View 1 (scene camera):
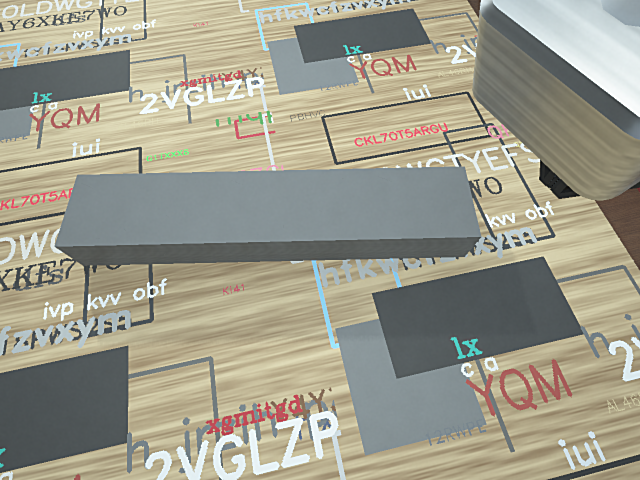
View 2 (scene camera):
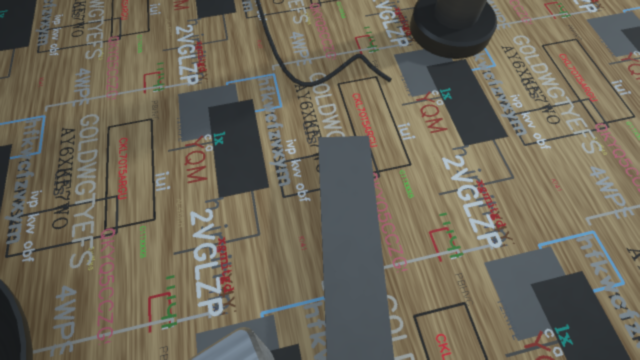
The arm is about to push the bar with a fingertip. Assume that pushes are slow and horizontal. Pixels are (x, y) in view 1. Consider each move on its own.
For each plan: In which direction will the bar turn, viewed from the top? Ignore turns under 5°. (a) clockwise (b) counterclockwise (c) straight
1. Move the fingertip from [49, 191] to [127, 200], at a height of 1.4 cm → c
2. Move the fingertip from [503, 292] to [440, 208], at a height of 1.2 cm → b
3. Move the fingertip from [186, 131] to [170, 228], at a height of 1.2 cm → b
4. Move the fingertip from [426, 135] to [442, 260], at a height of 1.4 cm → a
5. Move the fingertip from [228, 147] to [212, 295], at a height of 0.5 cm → b
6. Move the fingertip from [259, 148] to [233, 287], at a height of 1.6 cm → b
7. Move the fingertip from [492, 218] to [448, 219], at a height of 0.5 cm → c
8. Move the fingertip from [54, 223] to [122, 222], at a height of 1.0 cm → c
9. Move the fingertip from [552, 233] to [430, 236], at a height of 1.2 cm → c
